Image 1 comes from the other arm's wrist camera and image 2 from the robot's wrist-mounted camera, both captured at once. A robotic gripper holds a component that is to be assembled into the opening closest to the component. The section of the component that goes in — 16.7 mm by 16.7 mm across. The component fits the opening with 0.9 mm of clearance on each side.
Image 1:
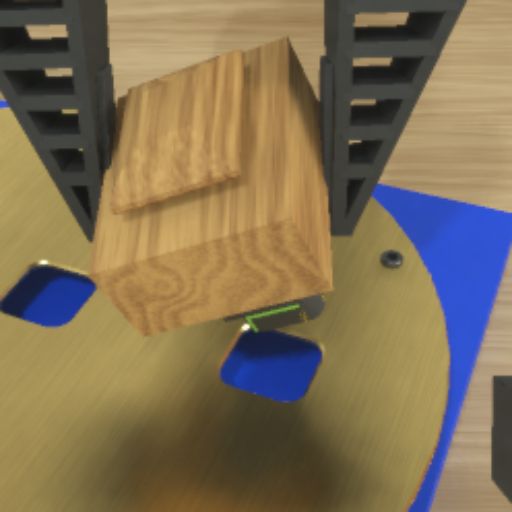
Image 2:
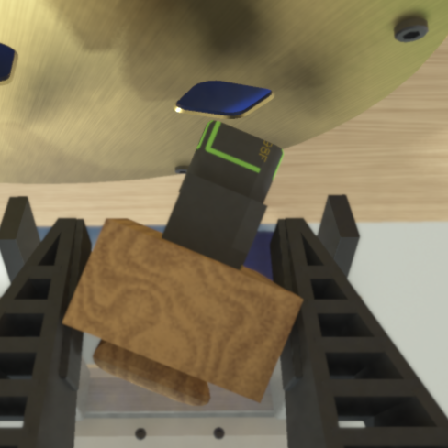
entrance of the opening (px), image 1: [271, 360]
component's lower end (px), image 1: [287, 295]
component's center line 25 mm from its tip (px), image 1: [237, 219]
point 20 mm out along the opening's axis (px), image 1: [272, 289]
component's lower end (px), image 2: [242, 139]
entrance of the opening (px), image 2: [222, 101]
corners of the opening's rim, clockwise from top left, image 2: [170, 110], [203, 79], [279, 92], [238, 120]
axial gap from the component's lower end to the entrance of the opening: 11.6 mm
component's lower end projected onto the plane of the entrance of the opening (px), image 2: [241, 87]
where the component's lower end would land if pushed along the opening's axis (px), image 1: [285, 334]

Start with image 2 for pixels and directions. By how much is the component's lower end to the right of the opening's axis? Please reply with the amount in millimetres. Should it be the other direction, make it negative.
4.1

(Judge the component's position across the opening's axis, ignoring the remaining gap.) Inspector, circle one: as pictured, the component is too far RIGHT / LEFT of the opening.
Right

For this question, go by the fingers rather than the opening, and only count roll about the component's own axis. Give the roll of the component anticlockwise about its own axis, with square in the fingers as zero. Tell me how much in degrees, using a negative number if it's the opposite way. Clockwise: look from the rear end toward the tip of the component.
-1.8

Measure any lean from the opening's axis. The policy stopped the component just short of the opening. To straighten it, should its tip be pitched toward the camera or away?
Its tip should be pitched away from the camera.

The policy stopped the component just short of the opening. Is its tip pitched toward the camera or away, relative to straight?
Its tip is pitched toward the camera.

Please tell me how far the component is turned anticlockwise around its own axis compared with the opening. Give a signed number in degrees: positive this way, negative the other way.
19.7

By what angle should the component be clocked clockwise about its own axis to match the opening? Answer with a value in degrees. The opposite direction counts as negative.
19.7

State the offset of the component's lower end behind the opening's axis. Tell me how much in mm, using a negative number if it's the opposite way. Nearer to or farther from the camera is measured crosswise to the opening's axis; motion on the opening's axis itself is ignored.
-7.2

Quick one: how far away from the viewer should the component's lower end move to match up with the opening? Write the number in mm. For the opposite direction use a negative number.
7.2
